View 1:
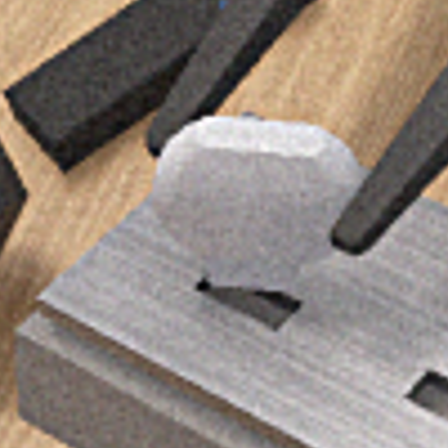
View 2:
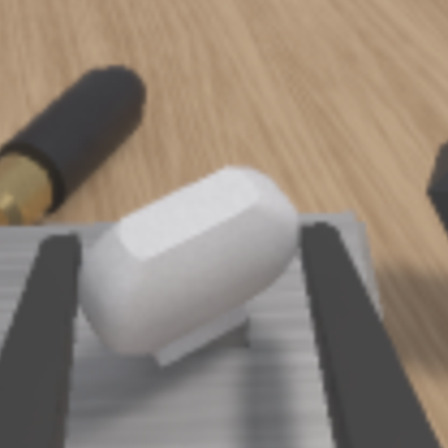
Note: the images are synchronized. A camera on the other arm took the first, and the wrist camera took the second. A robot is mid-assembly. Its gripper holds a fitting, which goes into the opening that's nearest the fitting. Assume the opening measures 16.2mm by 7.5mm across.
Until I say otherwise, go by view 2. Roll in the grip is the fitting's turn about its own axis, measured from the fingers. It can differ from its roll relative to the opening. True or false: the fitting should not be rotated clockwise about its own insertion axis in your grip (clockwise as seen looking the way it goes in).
False

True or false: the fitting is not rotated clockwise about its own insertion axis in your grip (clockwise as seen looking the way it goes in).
True

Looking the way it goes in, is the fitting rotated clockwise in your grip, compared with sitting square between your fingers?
No

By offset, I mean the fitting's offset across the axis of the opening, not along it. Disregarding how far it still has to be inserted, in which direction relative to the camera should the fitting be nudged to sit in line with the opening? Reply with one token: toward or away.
away

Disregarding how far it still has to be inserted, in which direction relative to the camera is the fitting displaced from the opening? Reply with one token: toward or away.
toward

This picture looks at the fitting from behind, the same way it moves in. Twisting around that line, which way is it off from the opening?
Counterclockwise.

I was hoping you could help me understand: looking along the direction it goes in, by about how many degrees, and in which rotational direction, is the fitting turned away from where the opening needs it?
29° counterclockwise
